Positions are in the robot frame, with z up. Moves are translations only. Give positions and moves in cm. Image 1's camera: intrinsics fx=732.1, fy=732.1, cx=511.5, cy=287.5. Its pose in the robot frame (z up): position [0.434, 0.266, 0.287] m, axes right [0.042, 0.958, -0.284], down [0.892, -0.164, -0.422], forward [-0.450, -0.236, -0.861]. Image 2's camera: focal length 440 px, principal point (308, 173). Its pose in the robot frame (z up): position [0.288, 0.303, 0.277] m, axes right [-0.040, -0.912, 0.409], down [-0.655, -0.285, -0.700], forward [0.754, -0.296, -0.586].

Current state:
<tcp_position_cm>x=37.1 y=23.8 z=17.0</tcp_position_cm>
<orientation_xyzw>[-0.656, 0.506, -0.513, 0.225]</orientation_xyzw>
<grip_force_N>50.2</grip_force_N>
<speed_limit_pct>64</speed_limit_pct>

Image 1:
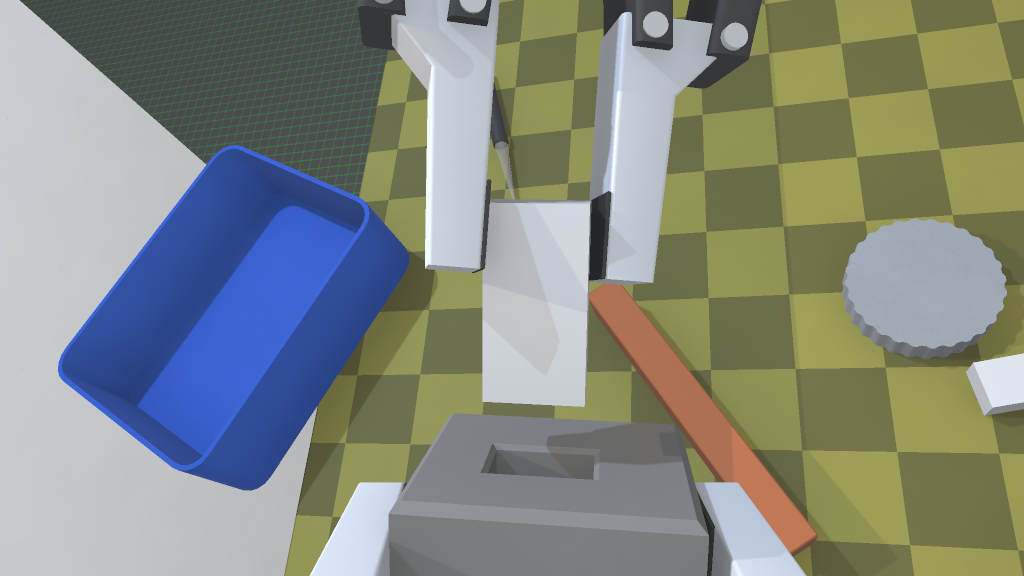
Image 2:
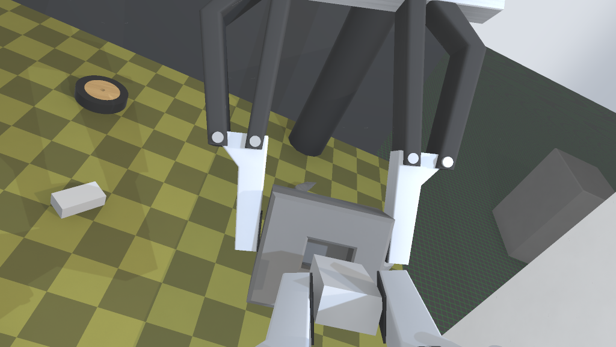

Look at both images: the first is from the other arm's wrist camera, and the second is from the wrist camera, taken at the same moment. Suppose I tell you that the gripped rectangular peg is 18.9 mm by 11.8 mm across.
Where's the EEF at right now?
x=37.1 y=23.8 z=17.0

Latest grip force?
50.2 N
